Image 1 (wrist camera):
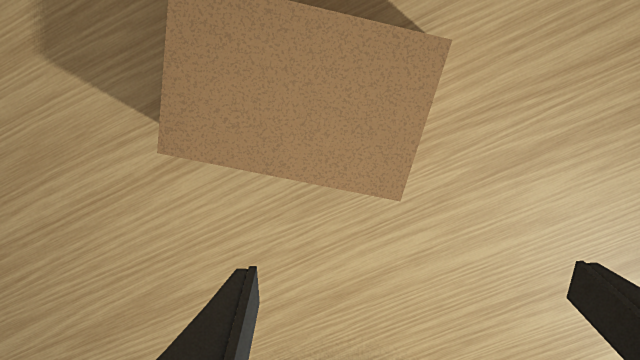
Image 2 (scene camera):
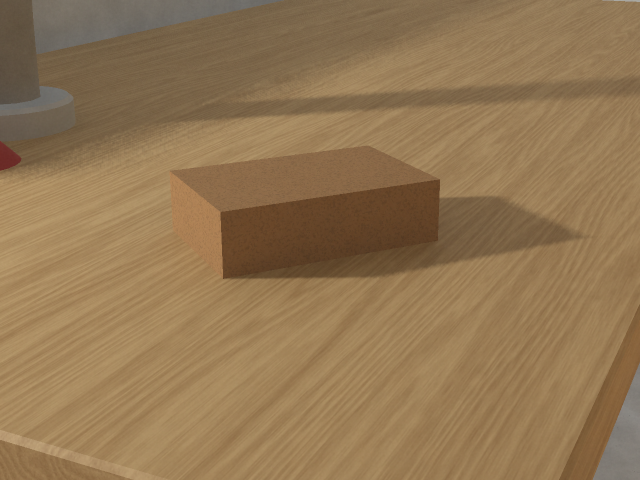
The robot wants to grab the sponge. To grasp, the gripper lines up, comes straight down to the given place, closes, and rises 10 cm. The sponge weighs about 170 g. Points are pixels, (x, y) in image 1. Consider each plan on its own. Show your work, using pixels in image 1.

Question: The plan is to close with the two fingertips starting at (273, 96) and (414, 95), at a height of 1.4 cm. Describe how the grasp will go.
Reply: Way in: a finger hits the sponge at (428, 91).
Answer: A finger hits the sponge on the way in.

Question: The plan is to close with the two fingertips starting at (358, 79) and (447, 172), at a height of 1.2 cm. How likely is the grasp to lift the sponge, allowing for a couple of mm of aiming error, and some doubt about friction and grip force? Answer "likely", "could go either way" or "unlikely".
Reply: Way in: a finger hits the sponge at (353, 90).
Answer: unlikely
